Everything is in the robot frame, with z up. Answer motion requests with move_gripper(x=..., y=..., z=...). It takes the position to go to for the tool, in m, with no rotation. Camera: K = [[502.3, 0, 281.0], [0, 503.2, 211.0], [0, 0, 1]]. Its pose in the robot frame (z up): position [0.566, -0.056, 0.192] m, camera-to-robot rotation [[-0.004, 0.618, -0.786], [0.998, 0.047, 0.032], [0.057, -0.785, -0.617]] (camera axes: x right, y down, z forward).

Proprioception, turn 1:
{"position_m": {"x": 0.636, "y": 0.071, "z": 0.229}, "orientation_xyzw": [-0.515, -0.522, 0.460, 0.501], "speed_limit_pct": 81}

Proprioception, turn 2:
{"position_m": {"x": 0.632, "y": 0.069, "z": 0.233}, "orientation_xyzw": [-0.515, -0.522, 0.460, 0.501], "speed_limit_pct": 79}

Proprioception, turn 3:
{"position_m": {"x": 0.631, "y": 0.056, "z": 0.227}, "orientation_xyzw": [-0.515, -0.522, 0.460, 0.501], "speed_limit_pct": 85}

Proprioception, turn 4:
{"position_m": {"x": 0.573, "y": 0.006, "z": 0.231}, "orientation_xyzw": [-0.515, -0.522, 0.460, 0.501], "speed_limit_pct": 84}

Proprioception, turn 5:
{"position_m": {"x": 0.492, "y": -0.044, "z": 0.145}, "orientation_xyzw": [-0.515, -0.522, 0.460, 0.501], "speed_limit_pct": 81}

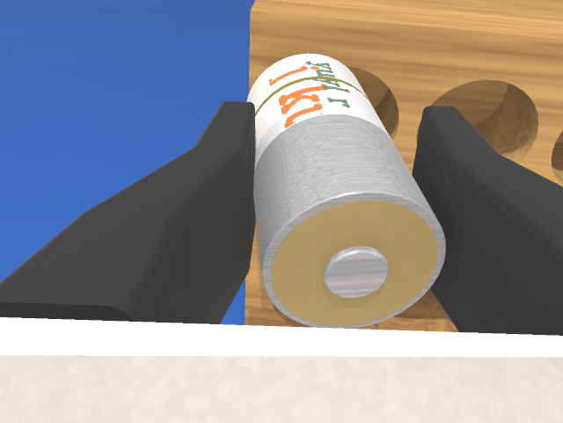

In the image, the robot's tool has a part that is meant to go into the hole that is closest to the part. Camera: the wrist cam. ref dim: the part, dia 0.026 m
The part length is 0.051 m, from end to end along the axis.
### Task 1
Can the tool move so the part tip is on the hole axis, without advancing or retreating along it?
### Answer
move_gripper(x=0.493, y=-0.036, z=0.141)
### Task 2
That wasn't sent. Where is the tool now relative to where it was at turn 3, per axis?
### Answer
{"x": -0.139, "y": -0.100, "z": -0.082}
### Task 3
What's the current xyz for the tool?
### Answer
{"x": 0.492, "y": -0.044, "z": 0.145}
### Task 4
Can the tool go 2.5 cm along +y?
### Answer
move_gripper(x=0.492, y=-0.019, z=0.145)
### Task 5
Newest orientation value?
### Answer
[-0.515, -0.522, 0.460, 0.501]
